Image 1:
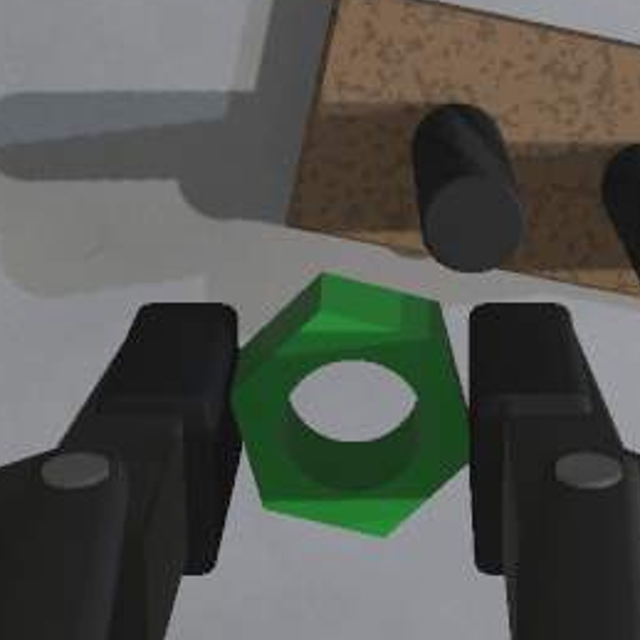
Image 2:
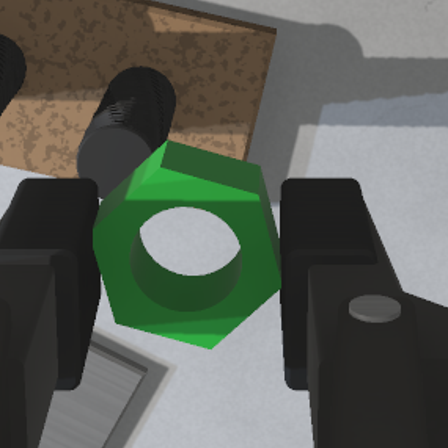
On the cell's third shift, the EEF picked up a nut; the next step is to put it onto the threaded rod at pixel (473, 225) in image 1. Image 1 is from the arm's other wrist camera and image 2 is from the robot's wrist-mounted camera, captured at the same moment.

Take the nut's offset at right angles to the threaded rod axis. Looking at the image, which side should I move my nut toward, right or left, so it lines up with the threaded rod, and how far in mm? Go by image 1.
Right, 14 mm
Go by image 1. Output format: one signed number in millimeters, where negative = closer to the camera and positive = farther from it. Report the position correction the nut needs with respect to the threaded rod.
-3
